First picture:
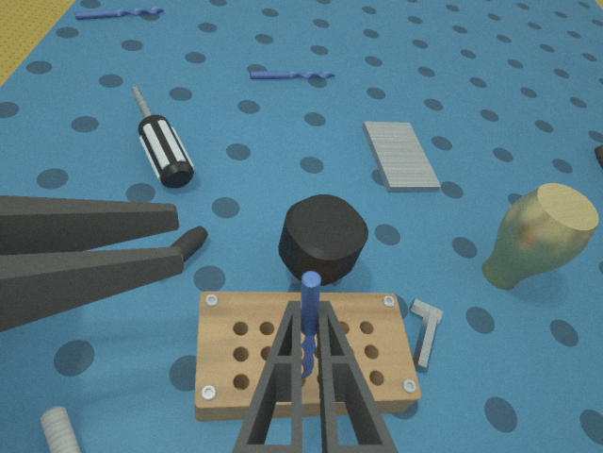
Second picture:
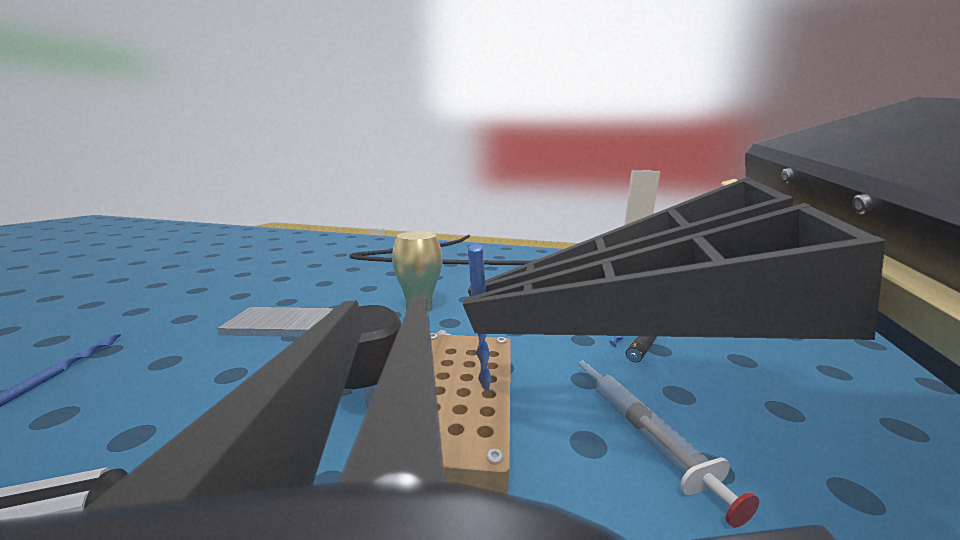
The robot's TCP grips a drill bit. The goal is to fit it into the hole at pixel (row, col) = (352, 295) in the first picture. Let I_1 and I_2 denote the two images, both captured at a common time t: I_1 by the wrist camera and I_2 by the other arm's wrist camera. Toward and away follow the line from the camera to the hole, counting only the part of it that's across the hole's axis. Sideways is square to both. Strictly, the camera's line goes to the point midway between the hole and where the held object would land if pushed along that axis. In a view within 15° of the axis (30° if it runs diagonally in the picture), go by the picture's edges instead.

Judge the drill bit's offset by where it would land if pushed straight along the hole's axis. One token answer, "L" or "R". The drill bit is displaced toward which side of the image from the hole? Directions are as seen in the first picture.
R
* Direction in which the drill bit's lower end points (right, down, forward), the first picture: [0.00, 0.66, 0.75]
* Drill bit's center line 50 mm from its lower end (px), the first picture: (309, 315)
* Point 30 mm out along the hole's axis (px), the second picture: (463, 334)
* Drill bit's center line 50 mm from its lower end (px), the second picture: (478, 297)
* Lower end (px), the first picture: (306, 374)
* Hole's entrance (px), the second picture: (463, 391)
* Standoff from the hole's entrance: 0.8 mm
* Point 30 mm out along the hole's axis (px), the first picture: (308, 323)
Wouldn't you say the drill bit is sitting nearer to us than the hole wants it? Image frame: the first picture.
Yes
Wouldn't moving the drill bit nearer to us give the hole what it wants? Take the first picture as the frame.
No
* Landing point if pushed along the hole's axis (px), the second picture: (485, 388)
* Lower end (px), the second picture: (485, 386)
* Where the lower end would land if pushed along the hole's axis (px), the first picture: (306, 374)
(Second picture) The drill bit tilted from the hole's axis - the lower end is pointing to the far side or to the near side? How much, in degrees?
Far side, 9°
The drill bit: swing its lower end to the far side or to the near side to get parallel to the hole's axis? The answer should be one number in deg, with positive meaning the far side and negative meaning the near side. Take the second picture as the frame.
-9
